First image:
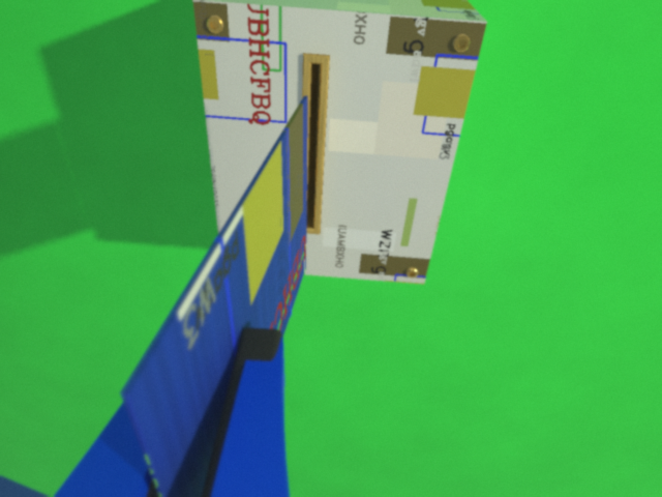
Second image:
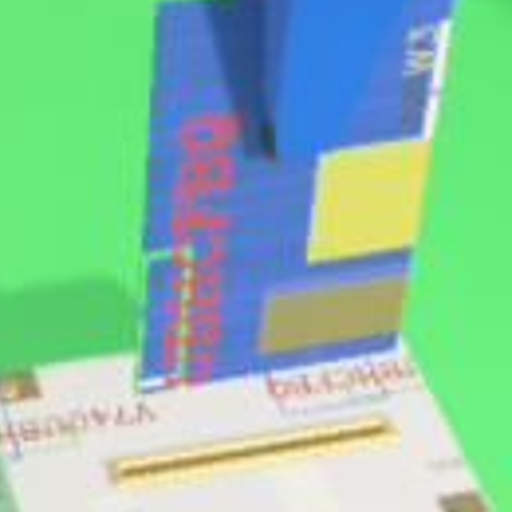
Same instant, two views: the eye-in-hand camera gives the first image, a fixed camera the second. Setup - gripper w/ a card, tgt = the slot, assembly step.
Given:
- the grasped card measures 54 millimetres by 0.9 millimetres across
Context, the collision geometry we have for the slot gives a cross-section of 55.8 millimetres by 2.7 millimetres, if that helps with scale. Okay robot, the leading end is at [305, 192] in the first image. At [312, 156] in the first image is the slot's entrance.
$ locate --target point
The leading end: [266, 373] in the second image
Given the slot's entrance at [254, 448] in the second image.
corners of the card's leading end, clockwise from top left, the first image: [304, 101], [307, 101], [306, 265], [303, 264]
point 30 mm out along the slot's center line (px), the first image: [302, 207]
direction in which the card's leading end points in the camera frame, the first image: [0.16, -0.59, 0.79]
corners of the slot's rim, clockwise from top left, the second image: [120, 465], [380, 421], [385, 431], [123, 475]
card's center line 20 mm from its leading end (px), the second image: [275, 292]
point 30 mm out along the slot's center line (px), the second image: [271, 344]
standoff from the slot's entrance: 22.1 mm
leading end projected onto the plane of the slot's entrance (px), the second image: [253, 448]
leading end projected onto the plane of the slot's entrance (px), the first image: [312, 156]
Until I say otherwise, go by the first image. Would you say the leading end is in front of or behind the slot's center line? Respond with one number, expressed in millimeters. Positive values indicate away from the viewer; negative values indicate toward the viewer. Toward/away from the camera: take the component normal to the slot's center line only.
+0.1
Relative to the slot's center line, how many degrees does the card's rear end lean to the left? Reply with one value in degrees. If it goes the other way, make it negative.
+6
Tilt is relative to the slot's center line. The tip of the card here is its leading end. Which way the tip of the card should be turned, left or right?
It should be turned to the left.
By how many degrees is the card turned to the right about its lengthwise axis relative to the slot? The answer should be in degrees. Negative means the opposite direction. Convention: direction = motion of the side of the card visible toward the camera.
-1
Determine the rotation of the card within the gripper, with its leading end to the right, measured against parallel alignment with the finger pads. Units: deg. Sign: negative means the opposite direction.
+8
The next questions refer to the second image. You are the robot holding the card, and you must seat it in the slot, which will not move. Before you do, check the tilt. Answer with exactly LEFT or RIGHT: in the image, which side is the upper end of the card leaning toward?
LEFT
